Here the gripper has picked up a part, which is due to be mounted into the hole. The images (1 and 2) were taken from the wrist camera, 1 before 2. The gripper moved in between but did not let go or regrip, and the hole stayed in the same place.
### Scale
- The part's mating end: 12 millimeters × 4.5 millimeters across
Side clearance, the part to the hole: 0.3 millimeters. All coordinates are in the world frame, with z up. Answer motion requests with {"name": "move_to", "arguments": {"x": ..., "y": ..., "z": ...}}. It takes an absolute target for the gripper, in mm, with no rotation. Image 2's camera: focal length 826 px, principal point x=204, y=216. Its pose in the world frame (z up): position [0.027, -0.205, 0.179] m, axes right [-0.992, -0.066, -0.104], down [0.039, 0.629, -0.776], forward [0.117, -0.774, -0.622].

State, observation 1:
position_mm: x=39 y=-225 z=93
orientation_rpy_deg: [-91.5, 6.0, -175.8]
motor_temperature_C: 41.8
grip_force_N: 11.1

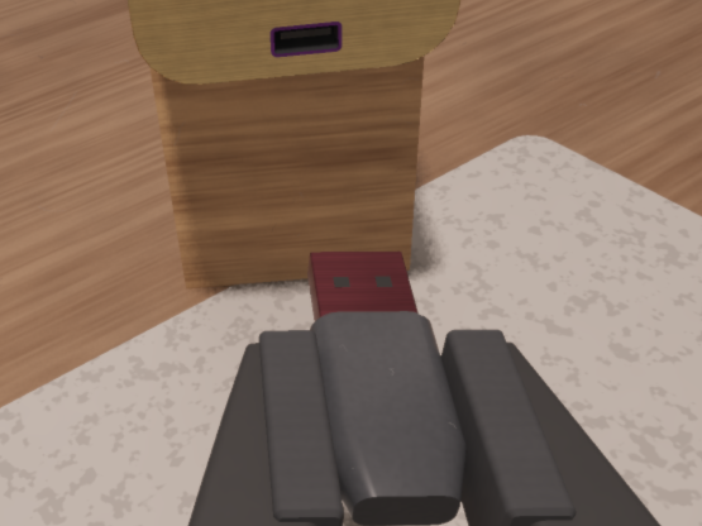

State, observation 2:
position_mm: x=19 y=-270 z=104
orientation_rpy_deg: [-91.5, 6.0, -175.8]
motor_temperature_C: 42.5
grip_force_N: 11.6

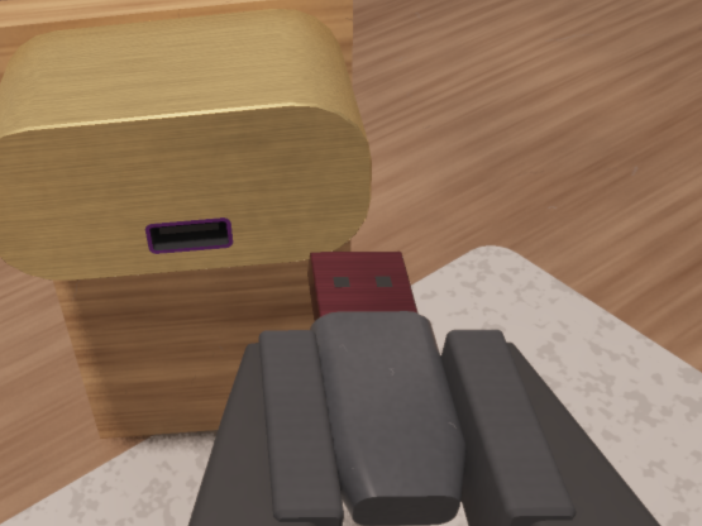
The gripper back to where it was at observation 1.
{"name": "move_to", "arguments": {"x": 39, "y": -225, "z": 93}}
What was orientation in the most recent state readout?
[-91.5, 6.0, -175.8]
